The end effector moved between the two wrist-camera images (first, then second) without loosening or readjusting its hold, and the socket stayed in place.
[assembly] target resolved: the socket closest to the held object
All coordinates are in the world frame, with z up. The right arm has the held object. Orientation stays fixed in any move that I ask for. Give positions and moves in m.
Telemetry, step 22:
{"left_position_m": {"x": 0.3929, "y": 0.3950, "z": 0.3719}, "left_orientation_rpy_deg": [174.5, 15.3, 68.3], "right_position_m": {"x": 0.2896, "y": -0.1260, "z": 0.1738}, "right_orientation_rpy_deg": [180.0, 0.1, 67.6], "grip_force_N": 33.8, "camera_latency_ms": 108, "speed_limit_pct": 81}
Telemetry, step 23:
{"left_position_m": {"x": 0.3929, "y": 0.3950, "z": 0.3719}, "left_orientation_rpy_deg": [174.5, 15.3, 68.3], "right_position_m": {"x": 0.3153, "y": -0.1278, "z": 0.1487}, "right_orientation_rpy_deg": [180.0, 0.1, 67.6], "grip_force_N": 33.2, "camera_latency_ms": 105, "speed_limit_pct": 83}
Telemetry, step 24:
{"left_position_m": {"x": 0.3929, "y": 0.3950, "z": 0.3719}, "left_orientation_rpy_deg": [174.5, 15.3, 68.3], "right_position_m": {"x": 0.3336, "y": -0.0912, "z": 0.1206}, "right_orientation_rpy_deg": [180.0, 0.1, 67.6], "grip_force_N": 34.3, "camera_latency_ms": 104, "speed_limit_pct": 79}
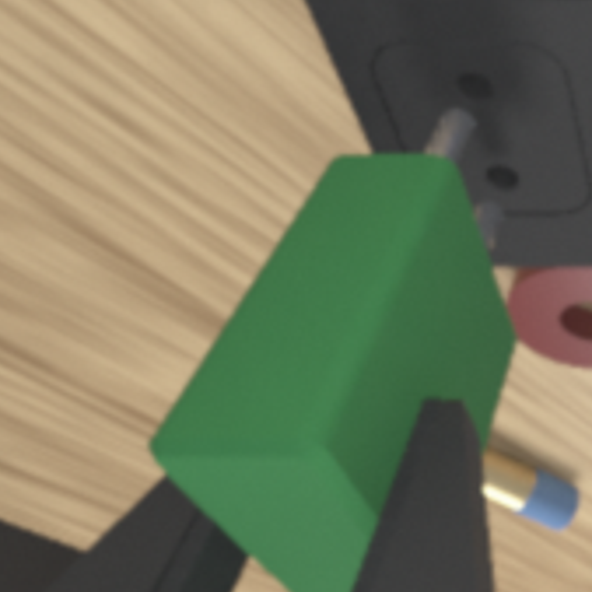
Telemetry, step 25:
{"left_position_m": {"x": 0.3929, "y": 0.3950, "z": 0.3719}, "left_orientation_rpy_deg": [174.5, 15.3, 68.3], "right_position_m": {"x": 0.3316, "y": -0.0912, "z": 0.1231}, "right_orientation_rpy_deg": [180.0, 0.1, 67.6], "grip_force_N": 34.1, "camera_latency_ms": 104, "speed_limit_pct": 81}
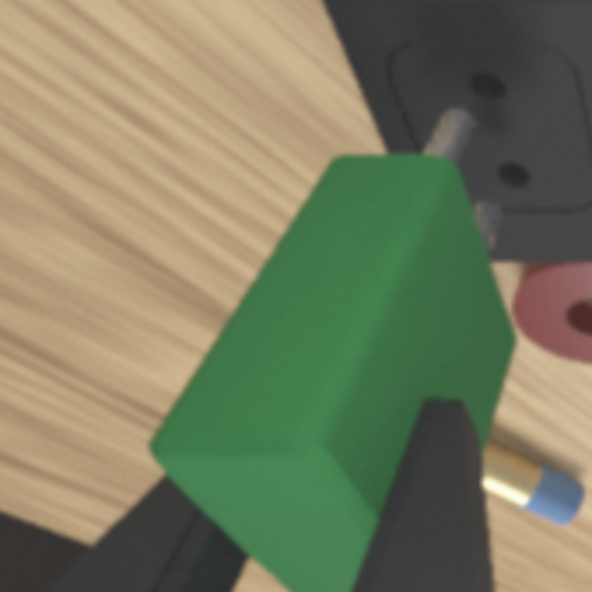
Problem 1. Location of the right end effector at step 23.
{"x": 0.3153, "y": -0.1278, "z": 0.1487}
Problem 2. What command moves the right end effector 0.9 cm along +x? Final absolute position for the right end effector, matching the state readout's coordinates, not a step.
{"x": 0.3406, "y": -0.0912, "z": 0.1231}
